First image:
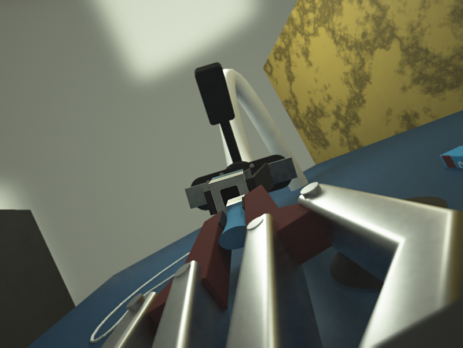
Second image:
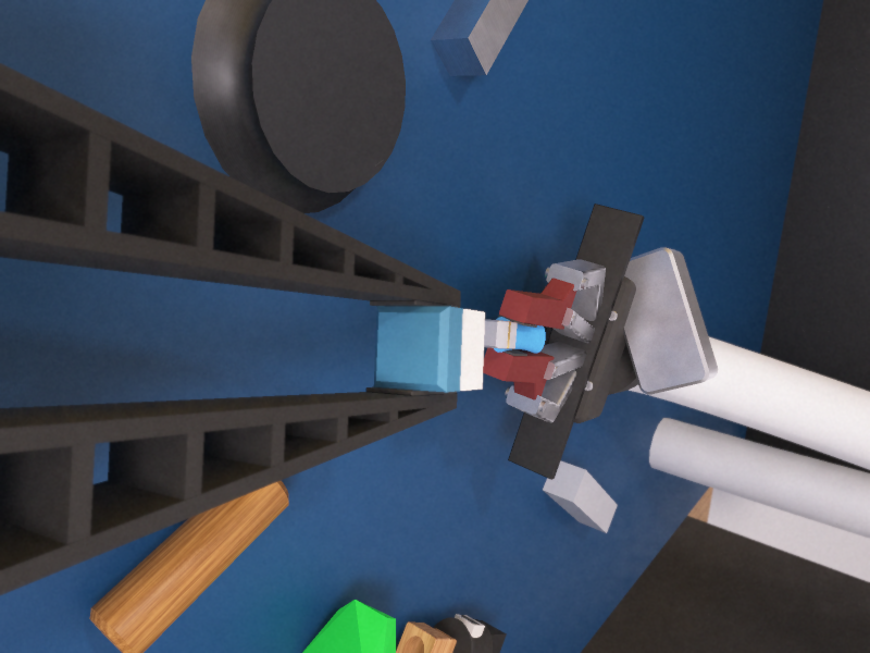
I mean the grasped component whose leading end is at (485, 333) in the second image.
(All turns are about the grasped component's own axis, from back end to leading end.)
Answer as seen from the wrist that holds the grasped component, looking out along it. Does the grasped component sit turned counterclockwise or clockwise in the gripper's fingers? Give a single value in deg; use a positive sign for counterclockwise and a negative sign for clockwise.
-14
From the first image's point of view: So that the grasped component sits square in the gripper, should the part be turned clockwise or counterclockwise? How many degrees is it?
counterclockwise, 14°
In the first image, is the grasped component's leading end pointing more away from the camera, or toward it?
away
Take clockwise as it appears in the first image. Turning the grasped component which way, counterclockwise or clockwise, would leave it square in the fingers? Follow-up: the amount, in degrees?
counterclockwise, 14°
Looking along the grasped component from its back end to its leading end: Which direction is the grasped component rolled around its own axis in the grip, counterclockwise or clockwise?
clockwise
